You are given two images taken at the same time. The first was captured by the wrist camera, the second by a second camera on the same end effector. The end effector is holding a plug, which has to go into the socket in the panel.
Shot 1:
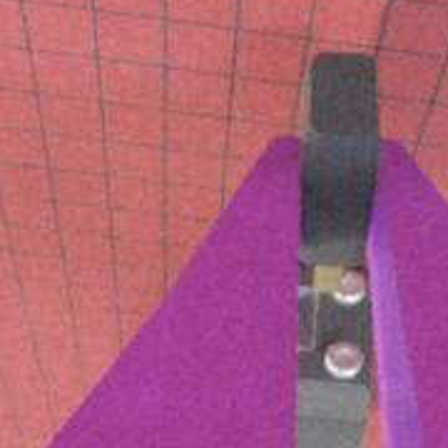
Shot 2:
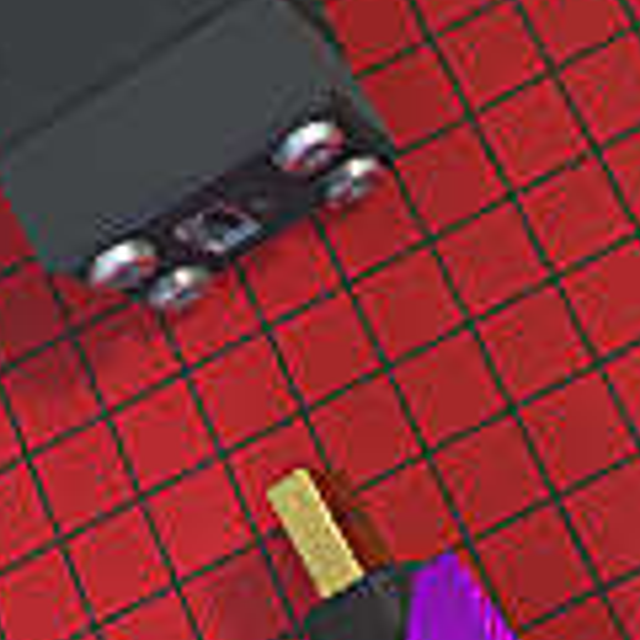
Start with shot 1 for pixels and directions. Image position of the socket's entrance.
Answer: (300, 317)
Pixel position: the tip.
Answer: (327, 261)
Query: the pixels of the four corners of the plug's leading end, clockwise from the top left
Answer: (314, 229), (341, 230), (341, 294), (312, 293)
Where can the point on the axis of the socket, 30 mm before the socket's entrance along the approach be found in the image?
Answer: (309, 231)
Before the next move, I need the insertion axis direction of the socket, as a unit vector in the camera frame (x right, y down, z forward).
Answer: [-0.05, 0.57, 0.82]
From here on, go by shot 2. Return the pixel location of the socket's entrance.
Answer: (219, 229)
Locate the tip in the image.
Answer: (305, 479)
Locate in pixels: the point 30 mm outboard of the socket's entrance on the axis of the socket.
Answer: (354, 479)
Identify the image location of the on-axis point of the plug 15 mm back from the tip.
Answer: (380, 615)
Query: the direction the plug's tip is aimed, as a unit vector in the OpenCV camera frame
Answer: [-0.50, -0.81, 0.29]
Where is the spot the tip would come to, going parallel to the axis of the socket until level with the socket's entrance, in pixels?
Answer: (178, 238)
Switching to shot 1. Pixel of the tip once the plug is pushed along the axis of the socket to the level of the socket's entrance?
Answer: (316, 339)
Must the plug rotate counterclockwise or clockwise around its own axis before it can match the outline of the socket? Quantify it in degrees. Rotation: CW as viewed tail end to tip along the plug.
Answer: Clockwise, 3°
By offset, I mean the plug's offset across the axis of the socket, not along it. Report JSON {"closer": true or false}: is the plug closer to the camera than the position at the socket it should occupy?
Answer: {"closer": true}
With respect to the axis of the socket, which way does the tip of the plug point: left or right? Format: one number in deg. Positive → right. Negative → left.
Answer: 1
